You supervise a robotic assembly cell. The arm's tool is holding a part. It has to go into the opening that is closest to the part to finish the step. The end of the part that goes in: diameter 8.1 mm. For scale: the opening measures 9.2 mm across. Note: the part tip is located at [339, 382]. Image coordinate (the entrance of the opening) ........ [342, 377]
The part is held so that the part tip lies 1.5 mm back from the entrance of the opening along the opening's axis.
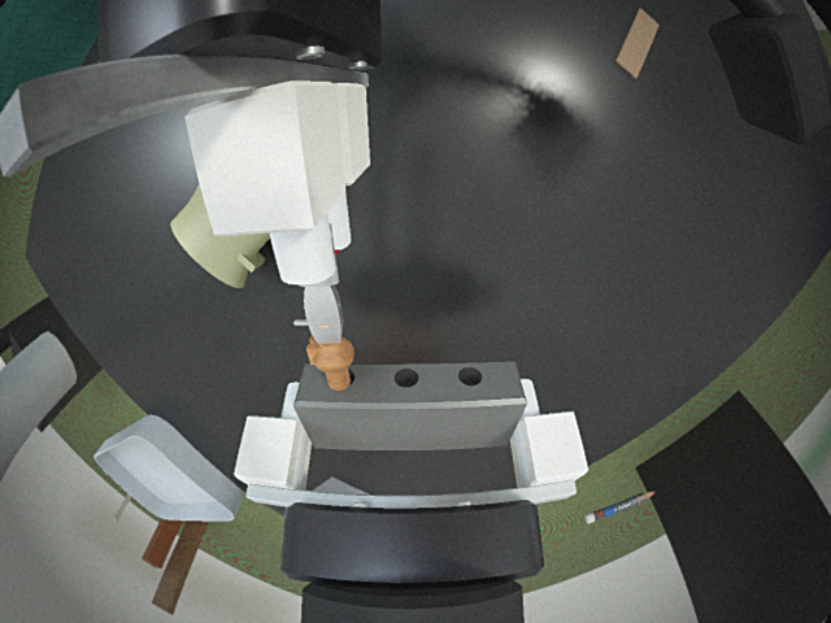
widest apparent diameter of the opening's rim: 24 px
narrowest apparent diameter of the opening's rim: 18 px
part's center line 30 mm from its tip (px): [324, 314]
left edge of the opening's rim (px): [331, 380]
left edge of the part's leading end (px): [329, 385]
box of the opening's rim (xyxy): [330, 368, 355, 387]
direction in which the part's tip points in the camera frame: [0.03, 0.82, 0.58]
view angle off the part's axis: 46 degrees
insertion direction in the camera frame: [0.02, 0.76, 0.65]
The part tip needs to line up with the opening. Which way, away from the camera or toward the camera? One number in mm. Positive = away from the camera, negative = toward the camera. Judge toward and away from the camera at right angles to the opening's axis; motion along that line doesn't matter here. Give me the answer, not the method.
3.2
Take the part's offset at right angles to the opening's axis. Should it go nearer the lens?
No
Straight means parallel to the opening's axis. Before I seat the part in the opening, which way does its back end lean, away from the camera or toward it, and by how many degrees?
Away from the camera, by 5 degrees.
